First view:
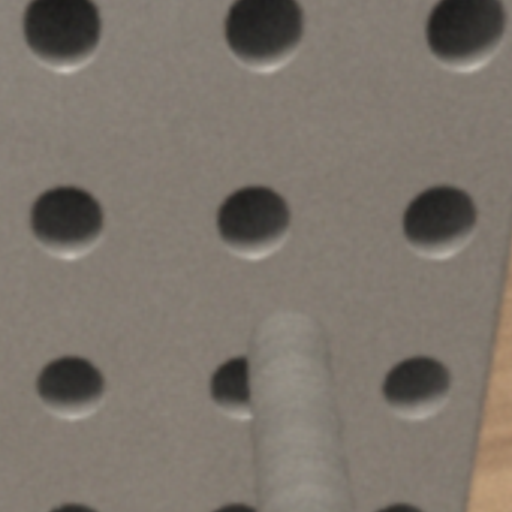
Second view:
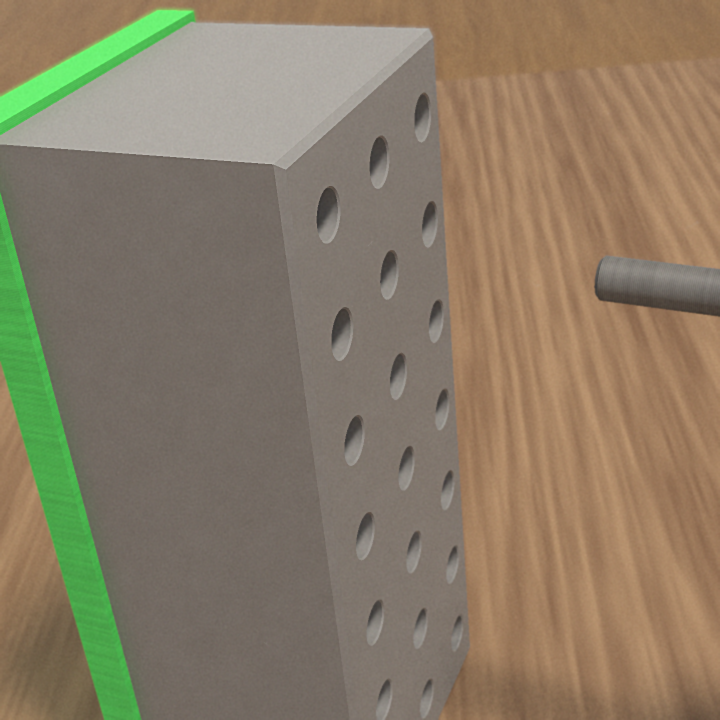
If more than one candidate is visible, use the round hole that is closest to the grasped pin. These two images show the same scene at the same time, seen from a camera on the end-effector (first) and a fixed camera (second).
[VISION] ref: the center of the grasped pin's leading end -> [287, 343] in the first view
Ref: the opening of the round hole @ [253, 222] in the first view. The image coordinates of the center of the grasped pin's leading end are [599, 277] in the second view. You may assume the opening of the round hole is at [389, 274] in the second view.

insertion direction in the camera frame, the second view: [-0.92, -0.13, 0.37]
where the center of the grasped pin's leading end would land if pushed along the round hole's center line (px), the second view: [388, 256]

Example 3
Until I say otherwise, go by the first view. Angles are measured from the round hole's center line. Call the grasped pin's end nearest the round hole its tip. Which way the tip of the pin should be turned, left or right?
It should be turned to the left.

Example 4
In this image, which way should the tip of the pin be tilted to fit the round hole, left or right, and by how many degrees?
Left, 2 degrees
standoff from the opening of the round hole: 40 mm
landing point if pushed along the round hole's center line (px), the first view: [257, 192]
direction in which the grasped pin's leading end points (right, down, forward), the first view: [0.04, -0.60, 0.80]
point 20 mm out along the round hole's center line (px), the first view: [266, 291]
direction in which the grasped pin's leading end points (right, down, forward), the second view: [-0.90, -0.15, 0.40]
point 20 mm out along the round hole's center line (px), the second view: [489, 285]
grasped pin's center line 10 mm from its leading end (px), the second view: [655, 284]

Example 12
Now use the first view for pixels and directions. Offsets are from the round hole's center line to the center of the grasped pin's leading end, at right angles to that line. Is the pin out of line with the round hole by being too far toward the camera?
Yes

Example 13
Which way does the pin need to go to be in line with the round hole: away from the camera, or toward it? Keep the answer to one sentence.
It needs to go away from the camera.
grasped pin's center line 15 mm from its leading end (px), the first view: [295, 418]
